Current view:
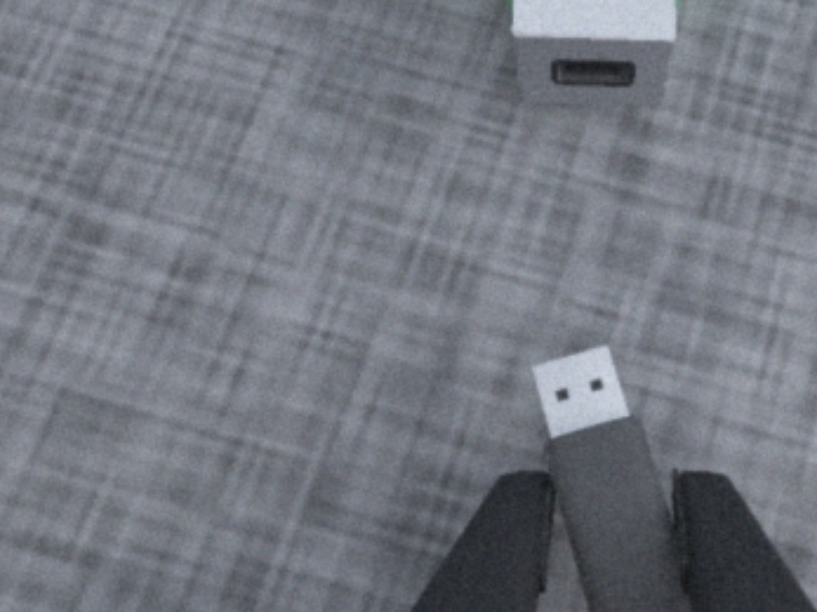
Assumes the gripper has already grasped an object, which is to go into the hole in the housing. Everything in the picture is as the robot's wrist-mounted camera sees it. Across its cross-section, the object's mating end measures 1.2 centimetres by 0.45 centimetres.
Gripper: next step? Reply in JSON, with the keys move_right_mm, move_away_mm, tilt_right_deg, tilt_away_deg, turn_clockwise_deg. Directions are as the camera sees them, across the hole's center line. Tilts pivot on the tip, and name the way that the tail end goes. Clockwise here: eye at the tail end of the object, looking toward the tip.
{"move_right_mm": 3.3, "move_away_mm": 3.7, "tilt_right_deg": -16, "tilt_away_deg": 3, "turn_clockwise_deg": 3}
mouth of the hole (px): (593, 73)
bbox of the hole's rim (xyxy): [557, 63, 629, 82]
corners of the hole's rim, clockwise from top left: (557, 63), (629, 65), (628, 82), (557, 80)
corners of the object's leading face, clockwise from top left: (530, 365), (607, 344), (607, 353), (533, 374)
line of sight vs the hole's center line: 55 degrees
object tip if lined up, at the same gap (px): (591, 365)
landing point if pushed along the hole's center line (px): (573, 59)
